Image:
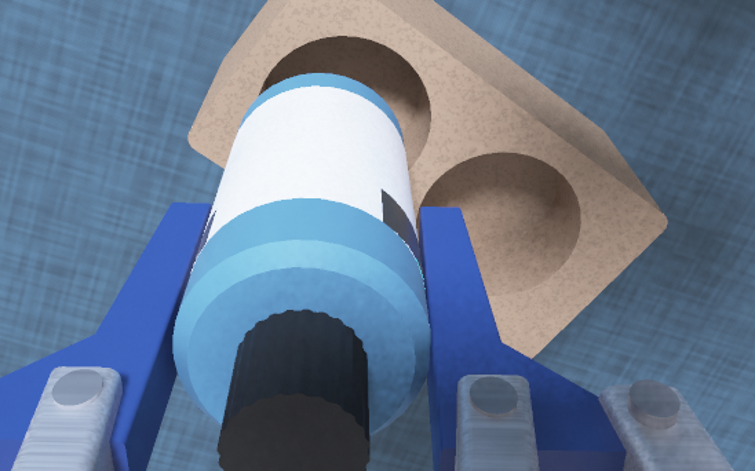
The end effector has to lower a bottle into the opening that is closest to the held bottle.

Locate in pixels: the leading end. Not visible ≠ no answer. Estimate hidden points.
(320, 146)
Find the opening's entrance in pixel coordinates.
(343, 119)
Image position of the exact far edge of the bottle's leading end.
(317, 208)
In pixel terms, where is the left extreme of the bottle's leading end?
(249, 142)
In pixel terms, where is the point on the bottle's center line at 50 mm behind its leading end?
(303, 341)
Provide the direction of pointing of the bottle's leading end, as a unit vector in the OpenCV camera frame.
[-0.02, -0.34, 0.94]
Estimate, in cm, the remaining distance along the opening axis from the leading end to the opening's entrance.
1.00 cm
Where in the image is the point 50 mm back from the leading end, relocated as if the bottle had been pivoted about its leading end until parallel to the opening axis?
(303, 341)
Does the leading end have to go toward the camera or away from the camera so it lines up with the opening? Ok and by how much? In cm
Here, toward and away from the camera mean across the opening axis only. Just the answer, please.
Toward, 0.09 cm
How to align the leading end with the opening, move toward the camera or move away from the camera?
Toward
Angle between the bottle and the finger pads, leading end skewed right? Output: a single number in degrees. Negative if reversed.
-2
